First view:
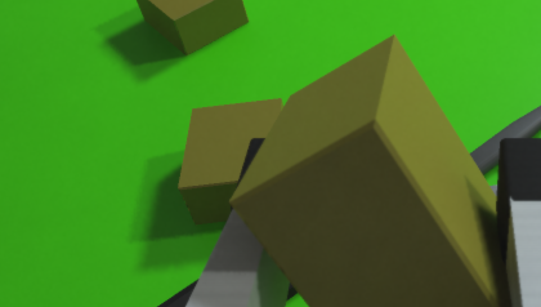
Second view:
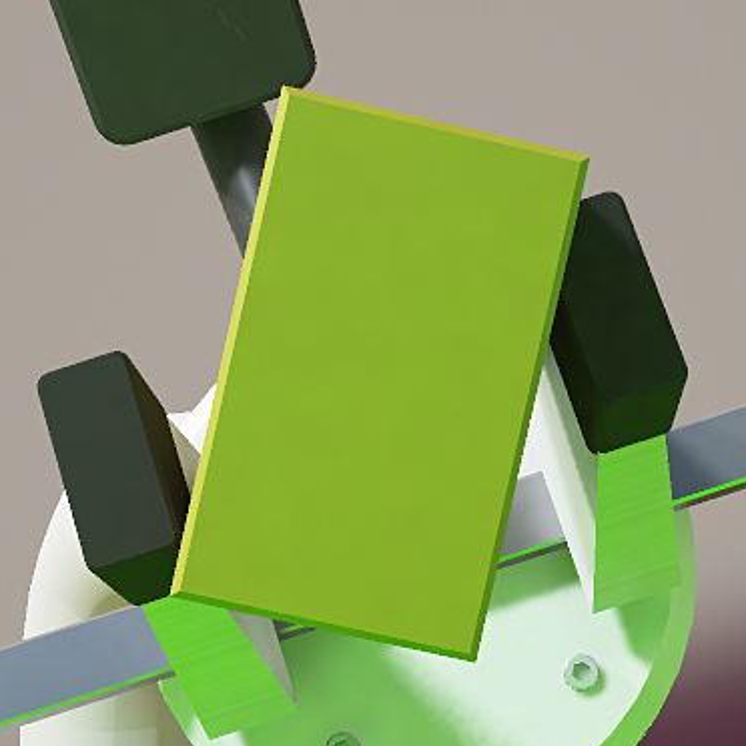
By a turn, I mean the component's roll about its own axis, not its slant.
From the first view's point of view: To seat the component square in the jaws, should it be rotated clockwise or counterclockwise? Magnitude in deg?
clockwise, 30.6 degrees
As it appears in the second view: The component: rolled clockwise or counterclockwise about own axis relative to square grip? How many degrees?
clockwise, 30.6 degrees
